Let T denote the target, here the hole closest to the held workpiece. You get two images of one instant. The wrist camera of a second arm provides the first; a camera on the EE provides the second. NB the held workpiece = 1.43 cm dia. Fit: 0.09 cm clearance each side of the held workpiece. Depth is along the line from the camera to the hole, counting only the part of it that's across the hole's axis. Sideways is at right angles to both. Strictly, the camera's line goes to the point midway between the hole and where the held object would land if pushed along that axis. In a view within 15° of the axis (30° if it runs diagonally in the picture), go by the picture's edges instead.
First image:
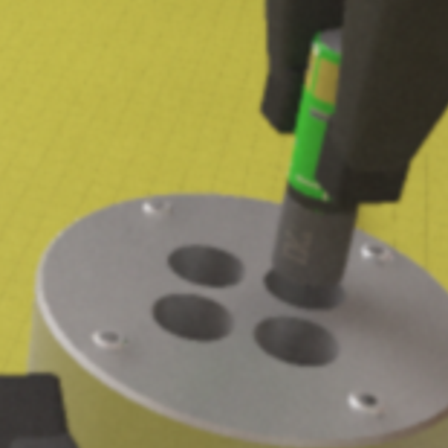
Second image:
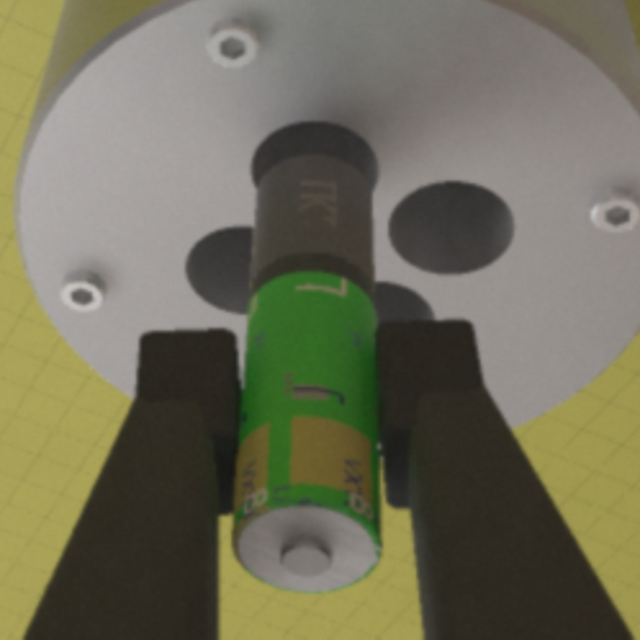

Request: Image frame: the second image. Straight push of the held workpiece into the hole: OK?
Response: Yes. It's lined up and straight, so slide it straight in.
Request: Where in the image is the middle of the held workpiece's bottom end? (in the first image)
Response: (307,268)
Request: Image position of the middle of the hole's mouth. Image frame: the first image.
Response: (304,287)
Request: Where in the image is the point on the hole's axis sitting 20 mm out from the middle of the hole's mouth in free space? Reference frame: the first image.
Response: (322,203)
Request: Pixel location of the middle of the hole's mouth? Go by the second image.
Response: (314,171)
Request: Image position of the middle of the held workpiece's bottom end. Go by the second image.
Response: (314,197)
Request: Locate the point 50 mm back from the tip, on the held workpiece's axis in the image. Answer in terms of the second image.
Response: (306,550)
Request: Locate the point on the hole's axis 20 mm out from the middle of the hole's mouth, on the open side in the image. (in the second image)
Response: (311,285)
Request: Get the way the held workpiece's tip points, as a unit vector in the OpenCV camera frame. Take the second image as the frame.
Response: [0.07, -0.56, 0.82]
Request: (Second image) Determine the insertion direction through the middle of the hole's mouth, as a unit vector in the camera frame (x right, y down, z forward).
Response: [0.07, -0.56, 0.82]
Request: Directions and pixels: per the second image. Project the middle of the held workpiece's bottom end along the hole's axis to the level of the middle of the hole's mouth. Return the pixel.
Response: (314,173)
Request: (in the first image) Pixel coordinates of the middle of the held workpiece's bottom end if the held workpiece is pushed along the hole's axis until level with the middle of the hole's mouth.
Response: (303,287)
